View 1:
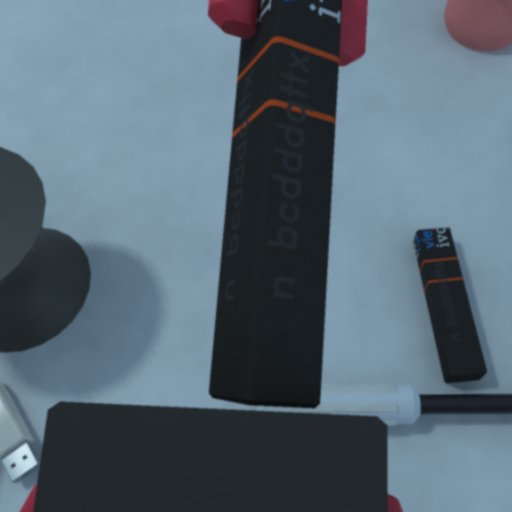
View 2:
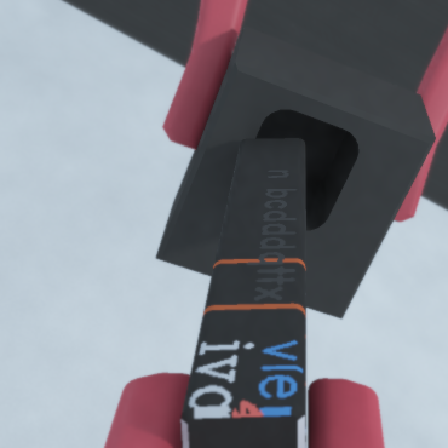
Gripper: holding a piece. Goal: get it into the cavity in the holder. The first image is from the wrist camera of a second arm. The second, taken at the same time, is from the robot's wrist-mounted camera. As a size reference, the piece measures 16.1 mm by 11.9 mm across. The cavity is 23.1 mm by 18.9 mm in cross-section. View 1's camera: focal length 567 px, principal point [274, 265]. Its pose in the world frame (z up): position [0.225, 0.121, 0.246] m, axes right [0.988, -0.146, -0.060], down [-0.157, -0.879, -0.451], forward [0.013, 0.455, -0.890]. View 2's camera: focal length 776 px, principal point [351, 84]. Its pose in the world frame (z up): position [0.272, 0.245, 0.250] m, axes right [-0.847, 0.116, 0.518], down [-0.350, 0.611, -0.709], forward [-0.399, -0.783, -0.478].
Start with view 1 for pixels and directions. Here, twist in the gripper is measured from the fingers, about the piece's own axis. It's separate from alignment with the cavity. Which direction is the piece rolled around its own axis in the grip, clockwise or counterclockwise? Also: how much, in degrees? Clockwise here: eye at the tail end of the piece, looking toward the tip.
Counterclockwise, 4 degrees

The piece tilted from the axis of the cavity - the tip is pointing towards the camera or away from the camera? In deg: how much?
Away, 4 degrees

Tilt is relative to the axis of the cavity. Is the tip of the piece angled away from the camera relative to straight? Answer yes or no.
yes

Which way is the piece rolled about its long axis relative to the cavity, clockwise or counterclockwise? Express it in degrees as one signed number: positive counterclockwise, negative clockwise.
23

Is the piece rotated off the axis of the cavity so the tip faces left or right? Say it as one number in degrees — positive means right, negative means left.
-1

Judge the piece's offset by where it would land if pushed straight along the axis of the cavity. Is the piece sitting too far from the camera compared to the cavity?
Yes

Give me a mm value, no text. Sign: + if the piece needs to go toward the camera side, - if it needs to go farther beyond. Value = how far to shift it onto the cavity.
2
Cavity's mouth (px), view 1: [236, 410]
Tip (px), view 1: [261, 403]
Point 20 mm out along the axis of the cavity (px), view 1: [244, 276]
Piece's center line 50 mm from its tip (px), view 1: [284, 93]
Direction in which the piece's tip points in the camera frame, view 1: [-0.07, 0.98, -0.19]
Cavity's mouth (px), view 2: [295, 172]
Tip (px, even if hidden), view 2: [273, 177]
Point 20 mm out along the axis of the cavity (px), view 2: [293, 230]
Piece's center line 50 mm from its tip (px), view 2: [257, 345]
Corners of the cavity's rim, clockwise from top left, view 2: [271, 101], [367, 137], [318, 237], [226, 205]
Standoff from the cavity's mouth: 1 mm
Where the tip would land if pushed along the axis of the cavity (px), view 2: [273, 174]
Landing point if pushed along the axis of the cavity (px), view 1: [261, 411]

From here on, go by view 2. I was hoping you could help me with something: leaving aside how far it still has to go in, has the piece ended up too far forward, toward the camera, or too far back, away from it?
back
